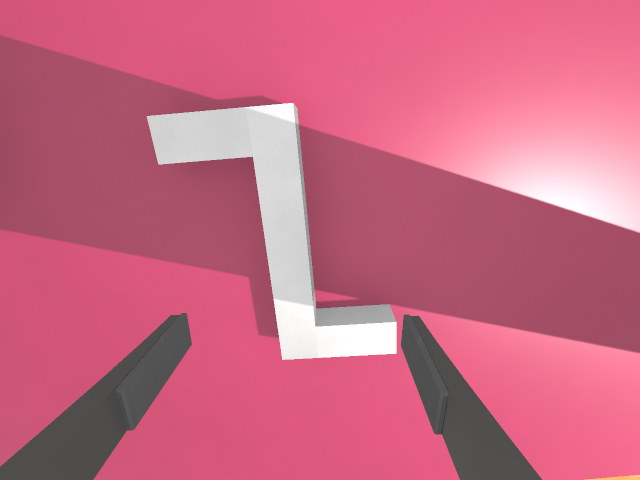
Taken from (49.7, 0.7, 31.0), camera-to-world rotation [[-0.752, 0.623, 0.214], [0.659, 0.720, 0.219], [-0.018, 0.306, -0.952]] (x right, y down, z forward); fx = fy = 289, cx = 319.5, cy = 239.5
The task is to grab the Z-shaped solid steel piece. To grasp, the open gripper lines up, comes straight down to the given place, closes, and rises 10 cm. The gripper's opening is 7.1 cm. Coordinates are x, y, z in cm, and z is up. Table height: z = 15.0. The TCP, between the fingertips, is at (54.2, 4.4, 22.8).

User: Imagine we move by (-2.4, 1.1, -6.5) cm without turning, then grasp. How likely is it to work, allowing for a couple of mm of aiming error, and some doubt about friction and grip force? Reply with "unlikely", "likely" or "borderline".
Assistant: unlikely

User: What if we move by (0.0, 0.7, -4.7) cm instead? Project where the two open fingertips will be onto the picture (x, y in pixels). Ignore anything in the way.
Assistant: (243, 281) and (386, 281)

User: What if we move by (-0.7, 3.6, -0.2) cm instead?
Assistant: (278, 379) and (475, 381)

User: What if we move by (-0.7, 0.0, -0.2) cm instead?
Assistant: (207, 312) and (418, 314)

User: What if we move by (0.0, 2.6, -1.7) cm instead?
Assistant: (255, 344) and (428, 345)

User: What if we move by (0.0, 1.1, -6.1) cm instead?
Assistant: (254, 274) and (385, 274)

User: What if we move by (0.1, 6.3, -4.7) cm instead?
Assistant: (315, 353) and (447, 354)
